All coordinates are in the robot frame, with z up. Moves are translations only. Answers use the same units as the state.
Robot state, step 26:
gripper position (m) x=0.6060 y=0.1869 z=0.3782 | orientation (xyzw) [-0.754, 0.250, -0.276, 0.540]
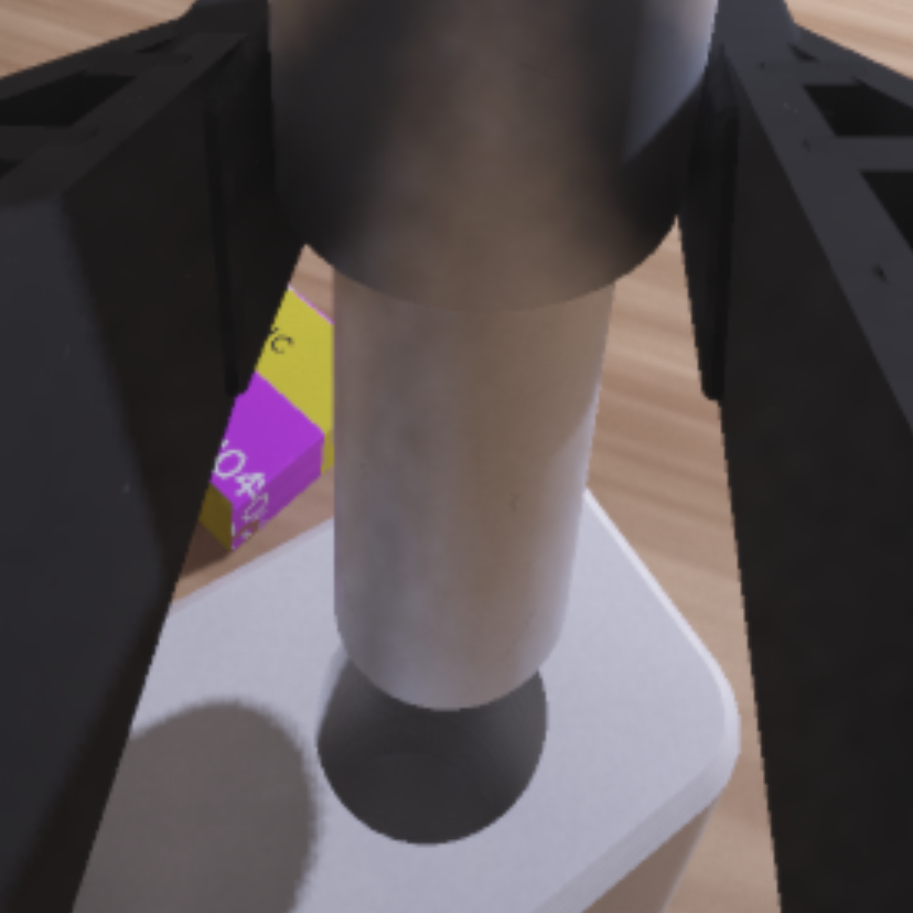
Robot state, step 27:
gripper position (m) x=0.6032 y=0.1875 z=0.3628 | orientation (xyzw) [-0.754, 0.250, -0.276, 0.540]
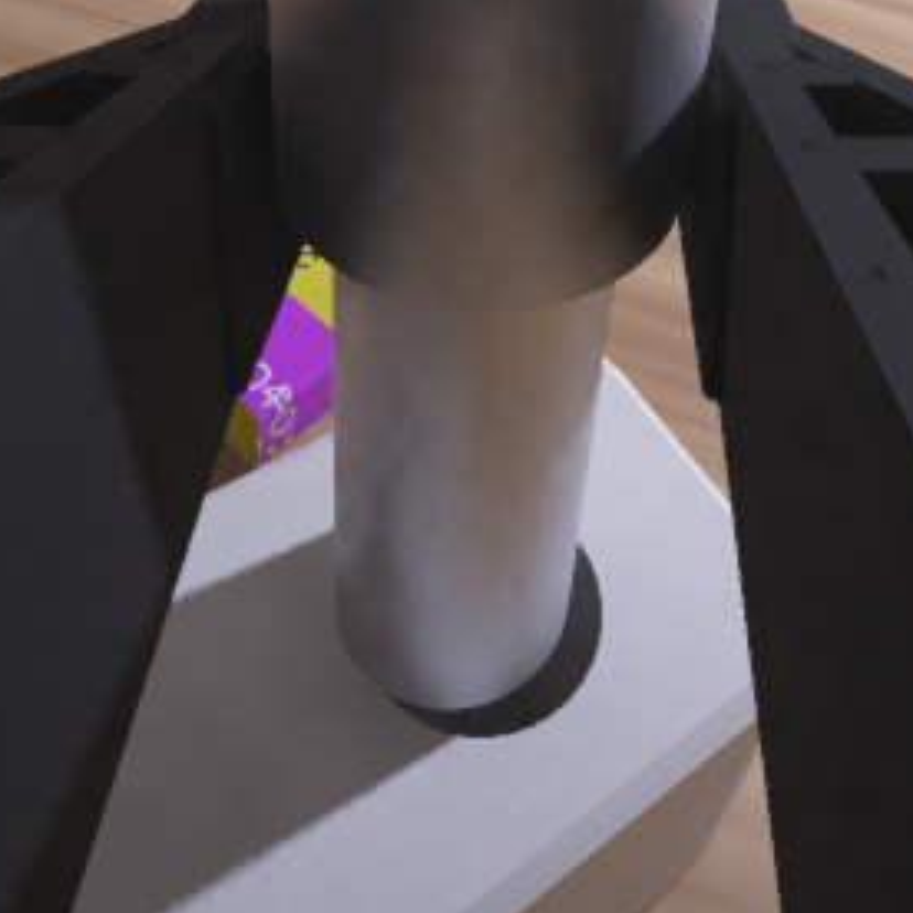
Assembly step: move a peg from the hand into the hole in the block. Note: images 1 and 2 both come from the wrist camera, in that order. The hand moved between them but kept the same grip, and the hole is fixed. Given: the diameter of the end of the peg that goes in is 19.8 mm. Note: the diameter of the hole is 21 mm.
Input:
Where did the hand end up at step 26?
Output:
x=0.6060 y=0.1869 z=0.3782

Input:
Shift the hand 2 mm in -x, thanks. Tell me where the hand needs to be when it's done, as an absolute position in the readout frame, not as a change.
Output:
x=0.6012 y=0.1875 z=0.3628
